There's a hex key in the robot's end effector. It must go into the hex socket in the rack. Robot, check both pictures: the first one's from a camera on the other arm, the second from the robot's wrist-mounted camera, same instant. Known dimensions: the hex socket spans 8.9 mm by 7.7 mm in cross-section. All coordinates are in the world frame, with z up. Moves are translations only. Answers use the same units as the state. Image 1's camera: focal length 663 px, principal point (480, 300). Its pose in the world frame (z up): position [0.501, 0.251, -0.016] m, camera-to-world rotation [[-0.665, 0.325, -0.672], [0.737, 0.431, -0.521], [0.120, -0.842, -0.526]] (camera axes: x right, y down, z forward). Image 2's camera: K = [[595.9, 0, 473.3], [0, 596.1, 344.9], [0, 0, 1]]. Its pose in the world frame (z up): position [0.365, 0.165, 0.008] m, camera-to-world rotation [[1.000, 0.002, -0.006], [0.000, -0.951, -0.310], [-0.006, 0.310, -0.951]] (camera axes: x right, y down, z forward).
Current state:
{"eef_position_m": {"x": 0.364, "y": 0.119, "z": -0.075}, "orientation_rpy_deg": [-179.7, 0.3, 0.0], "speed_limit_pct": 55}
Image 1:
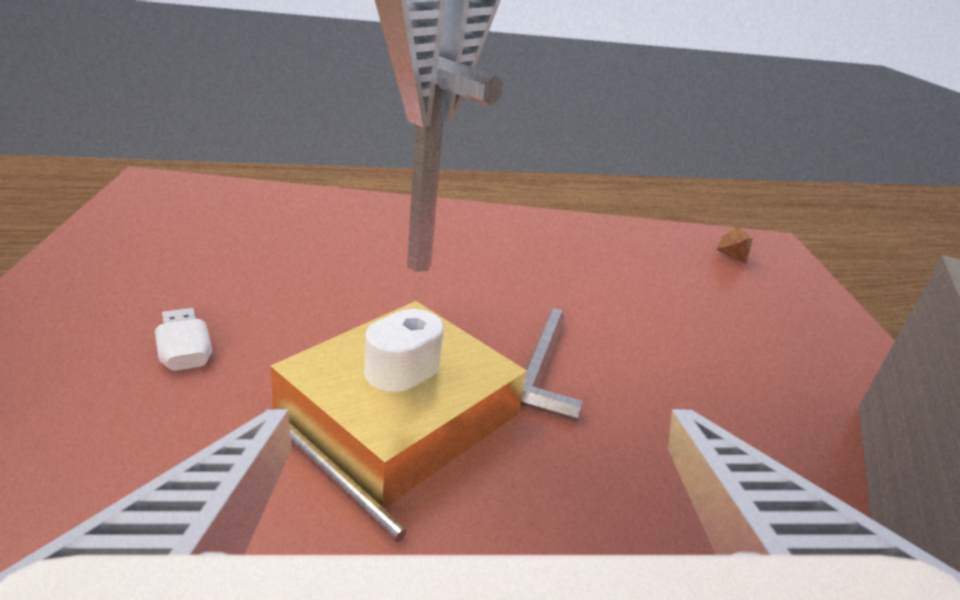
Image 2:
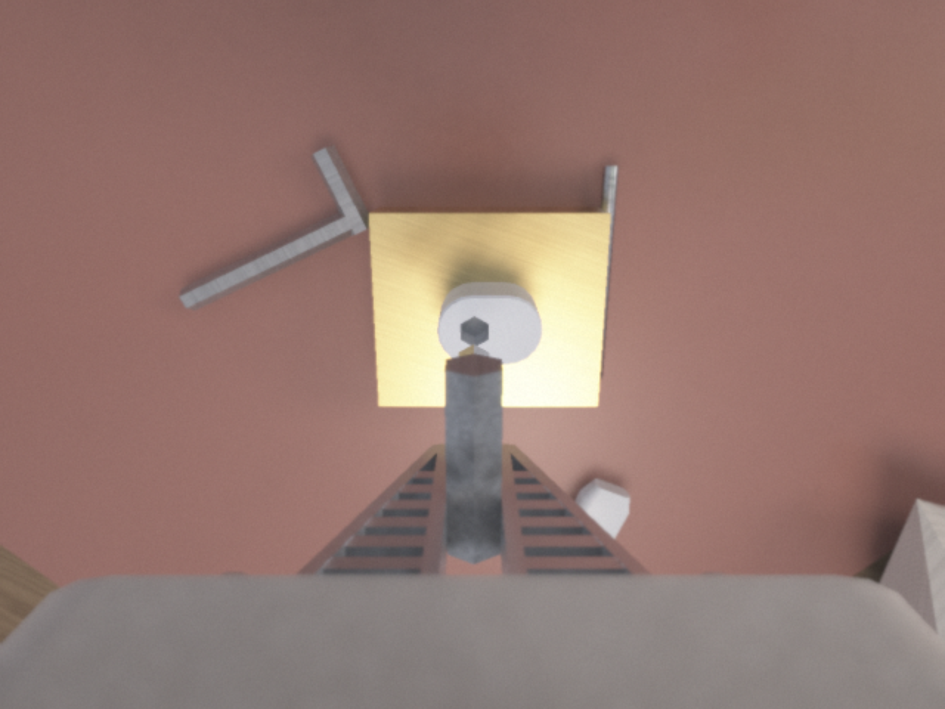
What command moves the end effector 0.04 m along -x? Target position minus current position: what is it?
{"x": -0.040, "y": 0.000, "z": 0.000}
